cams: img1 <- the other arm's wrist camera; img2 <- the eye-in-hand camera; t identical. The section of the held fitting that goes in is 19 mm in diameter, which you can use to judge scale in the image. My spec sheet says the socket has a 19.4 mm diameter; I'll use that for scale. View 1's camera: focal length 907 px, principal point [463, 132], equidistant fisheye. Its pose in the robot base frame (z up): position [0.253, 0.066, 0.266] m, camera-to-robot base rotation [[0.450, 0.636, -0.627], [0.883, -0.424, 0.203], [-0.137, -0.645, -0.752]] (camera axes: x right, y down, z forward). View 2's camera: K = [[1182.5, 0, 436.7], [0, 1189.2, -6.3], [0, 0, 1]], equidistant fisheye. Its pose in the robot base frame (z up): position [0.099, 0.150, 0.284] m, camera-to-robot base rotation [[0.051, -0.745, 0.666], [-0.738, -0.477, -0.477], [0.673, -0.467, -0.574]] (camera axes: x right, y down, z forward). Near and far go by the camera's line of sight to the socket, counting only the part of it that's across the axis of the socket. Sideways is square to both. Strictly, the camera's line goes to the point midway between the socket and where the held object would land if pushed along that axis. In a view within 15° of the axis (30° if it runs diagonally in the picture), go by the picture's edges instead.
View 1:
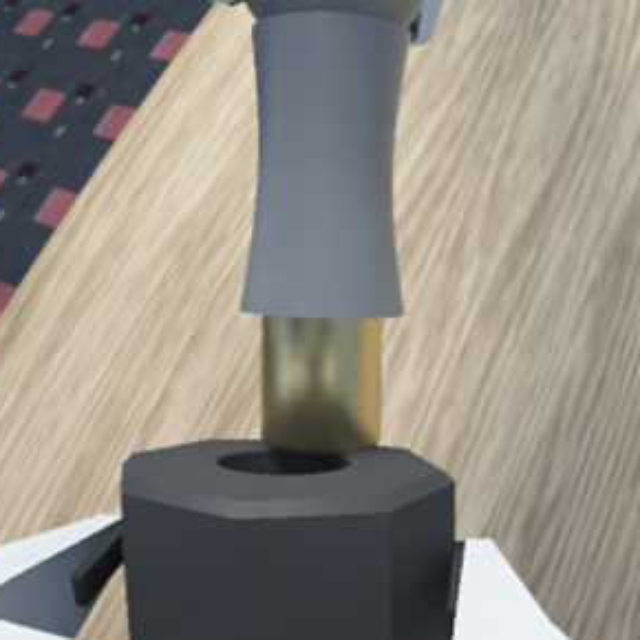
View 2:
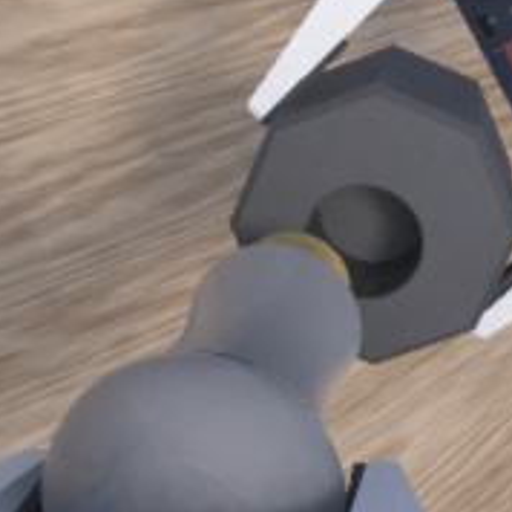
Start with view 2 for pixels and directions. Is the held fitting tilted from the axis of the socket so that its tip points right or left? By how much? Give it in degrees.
0°

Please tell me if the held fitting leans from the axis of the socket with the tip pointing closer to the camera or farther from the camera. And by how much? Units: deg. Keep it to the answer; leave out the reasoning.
Farther, 1°

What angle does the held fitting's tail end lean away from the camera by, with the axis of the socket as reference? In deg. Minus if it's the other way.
-1
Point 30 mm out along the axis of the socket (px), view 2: [345, 305]

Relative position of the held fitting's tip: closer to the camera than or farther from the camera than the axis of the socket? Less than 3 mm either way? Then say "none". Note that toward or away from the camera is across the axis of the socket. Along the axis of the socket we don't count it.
Farther
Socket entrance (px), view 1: [283, 460]
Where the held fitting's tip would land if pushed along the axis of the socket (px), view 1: [320, 445]
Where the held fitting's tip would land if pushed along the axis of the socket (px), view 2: [294, 284]
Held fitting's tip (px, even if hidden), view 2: [293, 285]
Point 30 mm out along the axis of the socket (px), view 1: [283, 253]
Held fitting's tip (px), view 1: [320, 441]

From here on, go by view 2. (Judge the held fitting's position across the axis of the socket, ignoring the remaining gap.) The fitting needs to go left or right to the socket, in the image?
Right

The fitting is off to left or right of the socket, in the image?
Left
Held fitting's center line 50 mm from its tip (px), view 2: [238, 405]
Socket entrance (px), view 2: [363, 243]

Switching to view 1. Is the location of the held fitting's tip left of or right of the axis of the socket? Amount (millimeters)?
Right, 6 mm

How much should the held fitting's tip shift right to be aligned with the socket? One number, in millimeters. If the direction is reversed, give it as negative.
-6
